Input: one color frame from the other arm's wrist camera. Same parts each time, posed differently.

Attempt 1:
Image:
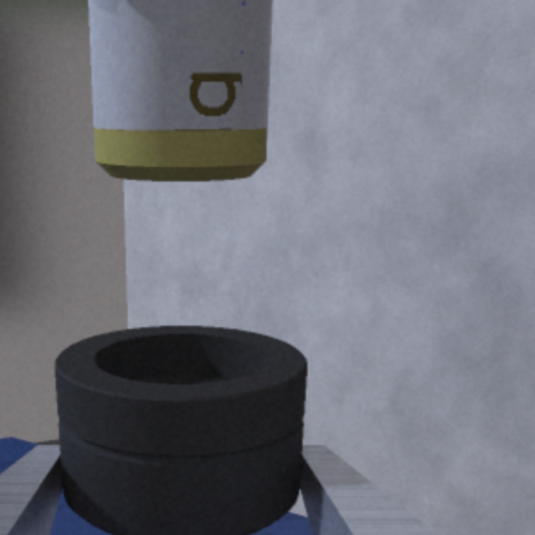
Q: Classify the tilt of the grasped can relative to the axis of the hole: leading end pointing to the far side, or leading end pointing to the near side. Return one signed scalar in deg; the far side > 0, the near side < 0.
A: 0

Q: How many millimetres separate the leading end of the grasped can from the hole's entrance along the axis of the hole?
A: 27.3 mm

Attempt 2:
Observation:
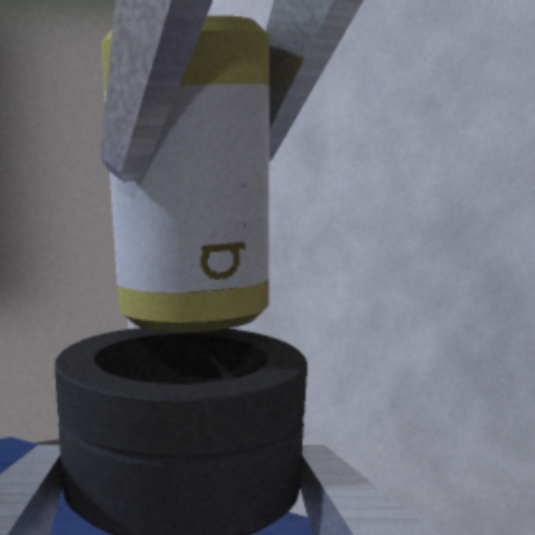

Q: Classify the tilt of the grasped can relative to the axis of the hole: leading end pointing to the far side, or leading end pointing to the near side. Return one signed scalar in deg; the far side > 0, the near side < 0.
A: -2

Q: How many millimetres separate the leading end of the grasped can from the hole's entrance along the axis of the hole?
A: 4.3 mm

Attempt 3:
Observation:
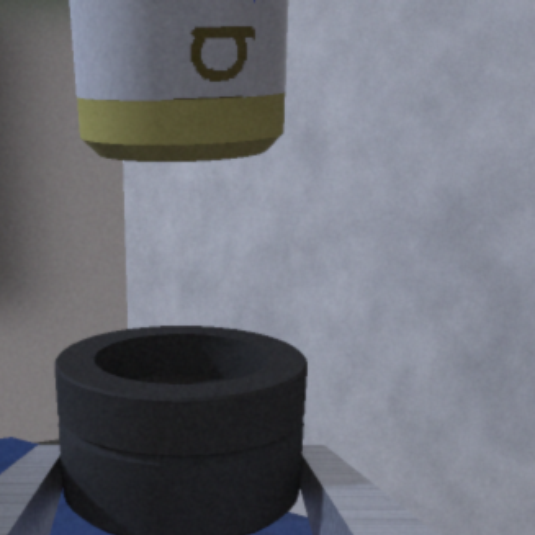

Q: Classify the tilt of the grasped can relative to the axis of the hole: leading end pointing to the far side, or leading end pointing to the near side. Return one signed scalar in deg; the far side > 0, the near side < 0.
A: 3

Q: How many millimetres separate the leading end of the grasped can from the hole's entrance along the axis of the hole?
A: 31.6 mm

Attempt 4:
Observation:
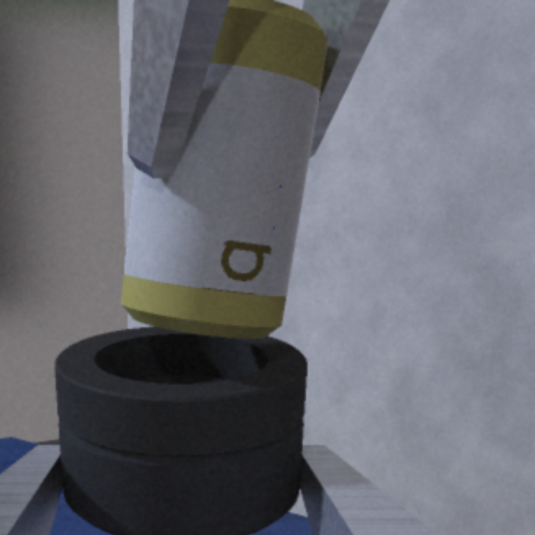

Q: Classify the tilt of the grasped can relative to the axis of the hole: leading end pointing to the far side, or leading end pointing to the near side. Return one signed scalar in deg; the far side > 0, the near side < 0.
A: -8

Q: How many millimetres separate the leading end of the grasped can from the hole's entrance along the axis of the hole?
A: 5.7 mm

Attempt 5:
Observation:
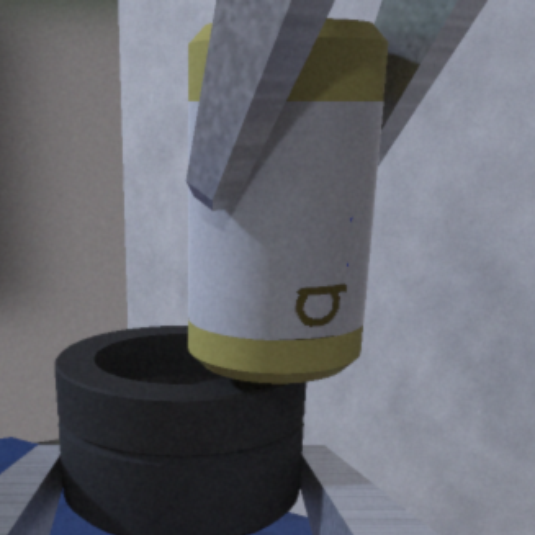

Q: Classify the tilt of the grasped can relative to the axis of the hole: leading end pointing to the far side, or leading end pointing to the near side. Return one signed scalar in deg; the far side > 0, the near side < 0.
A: 0

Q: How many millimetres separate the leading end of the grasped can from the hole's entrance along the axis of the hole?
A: 2.8 mm

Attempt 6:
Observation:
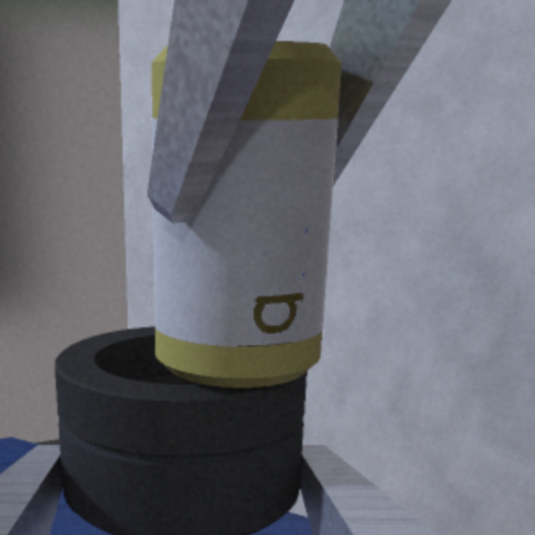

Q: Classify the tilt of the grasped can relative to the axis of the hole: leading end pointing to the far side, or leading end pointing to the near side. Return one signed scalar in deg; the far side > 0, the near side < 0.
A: 0

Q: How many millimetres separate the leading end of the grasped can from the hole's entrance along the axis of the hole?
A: 0.8 mm

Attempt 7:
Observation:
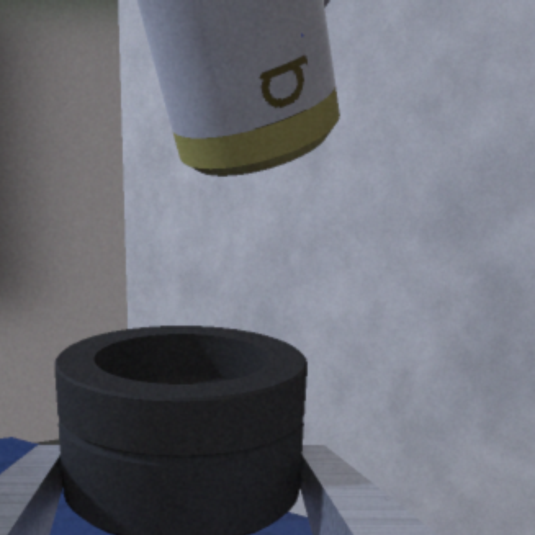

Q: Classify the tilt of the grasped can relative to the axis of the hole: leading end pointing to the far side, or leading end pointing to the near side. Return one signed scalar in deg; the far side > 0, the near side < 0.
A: 14

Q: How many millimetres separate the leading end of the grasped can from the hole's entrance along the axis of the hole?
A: 30.5 mm
